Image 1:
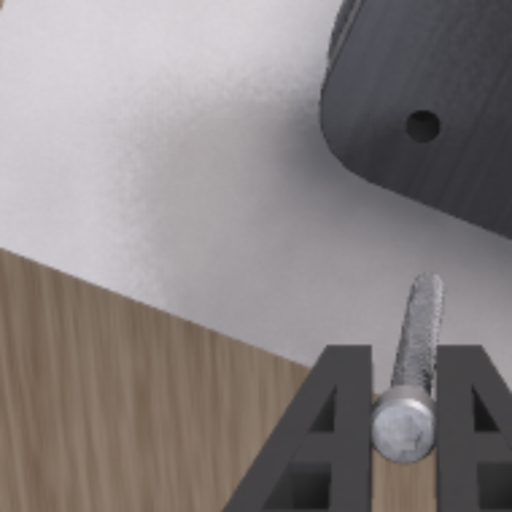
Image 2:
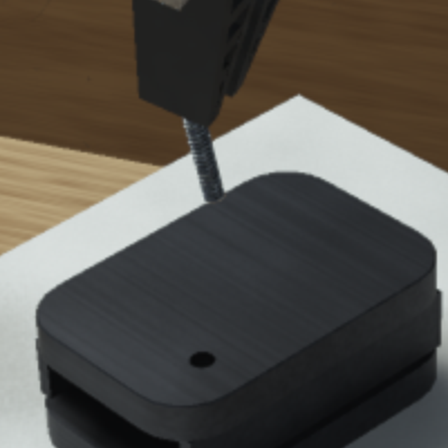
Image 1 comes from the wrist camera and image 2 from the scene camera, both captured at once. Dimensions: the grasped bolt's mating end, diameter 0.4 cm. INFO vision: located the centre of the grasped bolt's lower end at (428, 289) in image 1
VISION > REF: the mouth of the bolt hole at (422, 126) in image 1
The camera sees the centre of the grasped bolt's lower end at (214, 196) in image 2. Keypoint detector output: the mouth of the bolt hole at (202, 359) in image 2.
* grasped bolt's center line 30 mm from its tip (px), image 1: (405, 418)
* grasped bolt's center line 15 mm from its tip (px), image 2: (196, 126)
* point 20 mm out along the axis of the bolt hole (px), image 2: (196, 270)
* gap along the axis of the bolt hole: 36.6 mm
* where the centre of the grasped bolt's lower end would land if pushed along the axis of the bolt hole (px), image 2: (223, 363)
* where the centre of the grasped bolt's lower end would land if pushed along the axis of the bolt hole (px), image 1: (424, 154)
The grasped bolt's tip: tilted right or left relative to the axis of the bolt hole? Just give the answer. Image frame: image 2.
right
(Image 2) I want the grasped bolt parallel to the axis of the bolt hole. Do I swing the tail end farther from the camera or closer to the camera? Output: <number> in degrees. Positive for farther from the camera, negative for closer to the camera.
1
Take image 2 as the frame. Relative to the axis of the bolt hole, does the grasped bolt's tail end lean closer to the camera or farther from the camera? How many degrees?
closer, 1°
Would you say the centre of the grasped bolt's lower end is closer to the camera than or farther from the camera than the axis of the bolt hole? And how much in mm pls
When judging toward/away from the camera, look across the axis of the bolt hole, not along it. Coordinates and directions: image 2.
closer, 1.6 mm
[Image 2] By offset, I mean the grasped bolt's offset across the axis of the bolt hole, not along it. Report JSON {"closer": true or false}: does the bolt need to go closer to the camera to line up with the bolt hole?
{"closer": false}
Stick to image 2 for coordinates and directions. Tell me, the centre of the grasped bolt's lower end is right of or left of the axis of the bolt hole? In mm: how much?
right, 3.9 mm
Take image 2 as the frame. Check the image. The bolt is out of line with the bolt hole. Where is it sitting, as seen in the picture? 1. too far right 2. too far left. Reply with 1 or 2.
1
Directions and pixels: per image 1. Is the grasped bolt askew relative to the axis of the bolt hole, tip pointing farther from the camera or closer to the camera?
farther
